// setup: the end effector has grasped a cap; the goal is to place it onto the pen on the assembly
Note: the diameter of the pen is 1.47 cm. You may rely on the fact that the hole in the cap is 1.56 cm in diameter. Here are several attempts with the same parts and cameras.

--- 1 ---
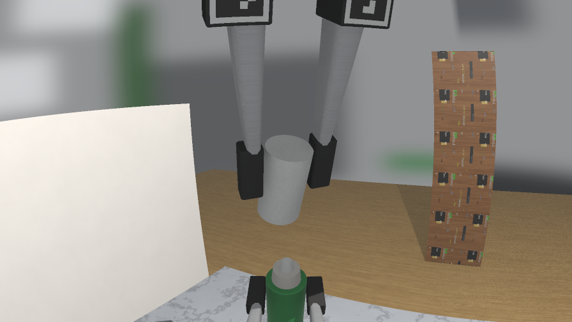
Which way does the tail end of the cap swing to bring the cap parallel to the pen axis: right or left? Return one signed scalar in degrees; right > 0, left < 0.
-7
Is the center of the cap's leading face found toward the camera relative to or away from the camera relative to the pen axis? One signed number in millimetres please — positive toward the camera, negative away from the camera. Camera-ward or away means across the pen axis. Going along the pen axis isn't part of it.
-1
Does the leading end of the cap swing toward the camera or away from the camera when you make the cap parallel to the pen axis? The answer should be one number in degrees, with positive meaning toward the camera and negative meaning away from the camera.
8
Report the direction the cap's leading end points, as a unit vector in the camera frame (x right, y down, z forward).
[-0.14, 0.81, 0.57]

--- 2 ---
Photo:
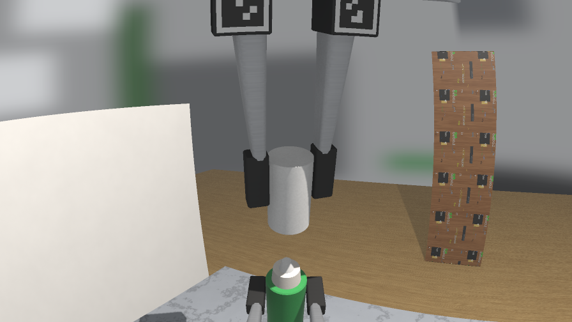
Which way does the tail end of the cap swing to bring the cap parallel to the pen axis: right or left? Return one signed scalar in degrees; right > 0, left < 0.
0
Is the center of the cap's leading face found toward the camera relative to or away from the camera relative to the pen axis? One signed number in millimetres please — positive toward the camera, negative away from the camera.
0
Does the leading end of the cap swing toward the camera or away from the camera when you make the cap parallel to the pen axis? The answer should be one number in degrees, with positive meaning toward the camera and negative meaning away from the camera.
0
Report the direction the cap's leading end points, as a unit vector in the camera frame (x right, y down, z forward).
[-0.02, 0.88, 0.47]

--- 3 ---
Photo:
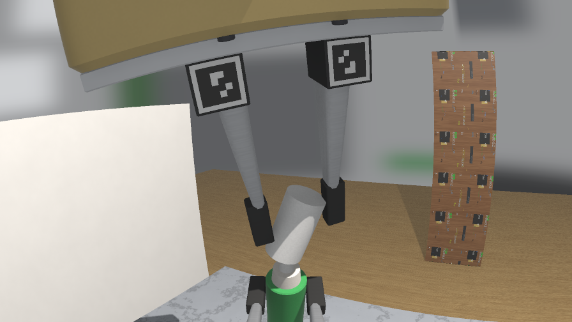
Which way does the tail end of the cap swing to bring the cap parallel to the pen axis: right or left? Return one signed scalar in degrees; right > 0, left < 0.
-18
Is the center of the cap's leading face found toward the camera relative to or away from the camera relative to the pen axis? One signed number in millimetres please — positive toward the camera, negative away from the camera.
-1
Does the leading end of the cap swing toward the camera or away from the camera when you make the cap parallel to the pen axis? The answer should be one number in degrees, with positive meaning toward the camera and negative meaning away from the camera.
-8
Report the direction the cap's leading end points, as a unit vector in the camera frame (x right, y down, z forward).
[-0.32, 0.89, 0.31]

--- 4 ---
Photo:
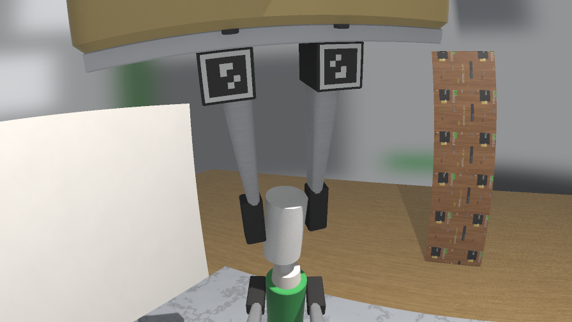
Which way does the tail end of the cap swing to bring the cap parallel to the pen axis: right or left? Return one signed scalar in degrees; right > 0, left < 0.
-3
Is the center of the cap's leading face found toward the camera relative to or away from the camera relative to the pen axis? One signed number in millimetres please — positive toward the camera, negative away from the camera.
-2
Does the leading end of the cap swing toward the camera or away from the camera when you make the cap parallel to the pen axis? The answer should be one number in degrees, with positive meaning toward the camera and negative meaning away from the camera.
-1
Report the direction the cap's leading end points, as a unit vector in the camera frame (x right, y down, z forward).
[-0.08, 0.90, 0.44]

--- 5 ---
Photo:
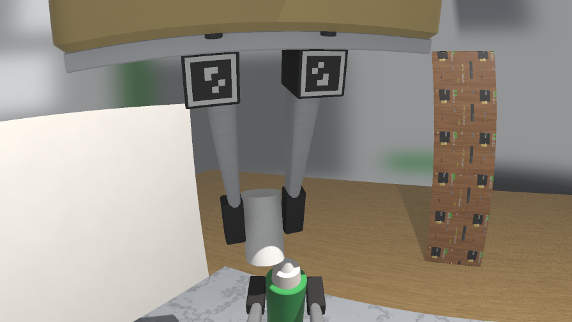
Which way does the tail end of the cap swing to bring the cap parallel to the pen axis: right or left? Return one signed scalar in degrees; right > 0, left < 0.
3
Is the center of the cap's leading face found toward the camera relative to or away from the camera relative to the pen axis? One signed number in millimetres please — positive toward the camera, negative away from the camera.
2
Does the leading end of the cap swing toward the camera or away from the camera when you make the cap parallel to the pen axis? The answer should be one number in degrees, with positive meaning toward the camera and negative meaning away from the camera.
-20
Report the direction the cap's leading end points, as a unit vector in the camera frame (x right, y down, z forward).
[0.05, 0.99, 0.12]

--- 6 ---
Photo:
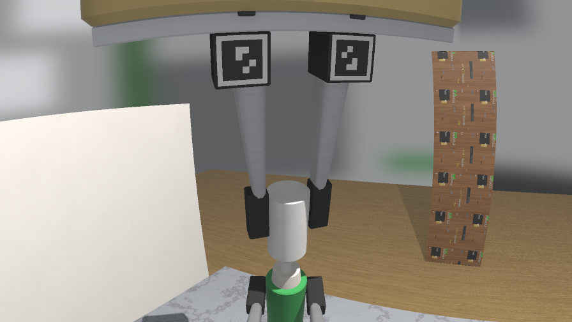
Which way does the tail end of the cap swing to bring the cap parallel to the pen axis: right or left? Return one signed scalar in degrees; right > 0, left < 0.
0
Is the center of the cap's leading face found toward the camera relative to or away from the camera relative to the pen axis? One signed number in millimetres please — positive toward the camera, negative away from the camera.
0
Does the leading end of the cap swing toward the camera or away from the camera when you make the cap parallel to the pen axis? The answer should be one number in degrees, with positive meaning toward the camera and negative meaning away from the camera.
0
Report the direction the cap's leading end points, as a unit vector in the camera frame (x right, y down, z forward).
[-0.02, 0.89, 0.46]

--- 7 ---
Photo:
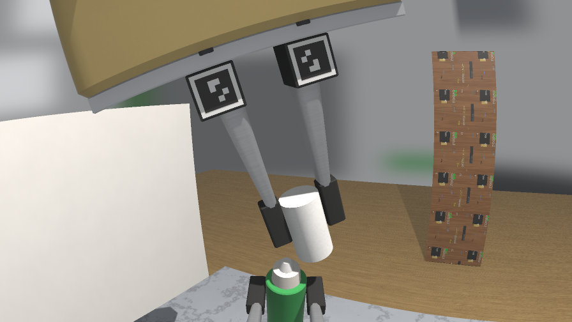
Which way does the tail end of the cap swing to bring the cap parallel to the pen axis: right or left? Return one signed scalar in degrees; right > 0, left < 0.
17
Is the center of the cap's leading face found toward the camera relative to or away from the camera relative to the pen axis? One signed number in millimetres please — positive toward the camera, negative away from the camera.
-5
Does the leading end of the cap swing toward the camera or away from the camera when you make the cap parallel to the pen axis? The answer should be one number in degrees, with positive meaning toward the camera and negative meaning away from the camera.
-3
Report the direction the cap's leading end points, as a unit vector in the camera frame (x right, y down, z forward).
[0.27, 0.89, 0.37]

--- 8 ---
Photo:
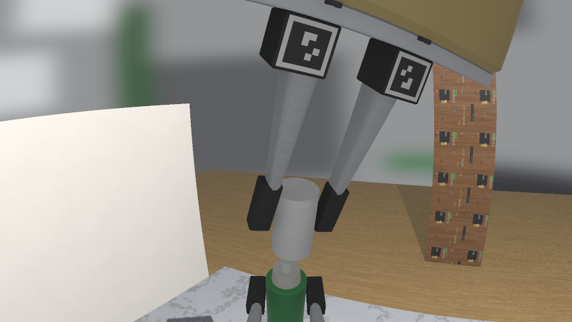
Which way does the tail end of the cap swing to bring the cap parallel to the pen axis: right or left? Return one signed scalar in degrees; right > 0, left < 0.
-3
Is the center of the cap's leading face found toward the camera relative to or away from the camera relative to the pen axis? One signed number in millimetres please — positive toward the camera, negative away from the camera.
2
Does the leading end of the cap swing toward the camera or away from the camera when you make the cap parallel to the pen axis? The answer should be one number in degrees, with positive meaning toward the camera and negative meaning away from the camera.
-1
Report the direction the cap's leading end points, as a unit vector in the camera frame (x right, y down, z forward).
[-0.06, 0.89, 0.44]
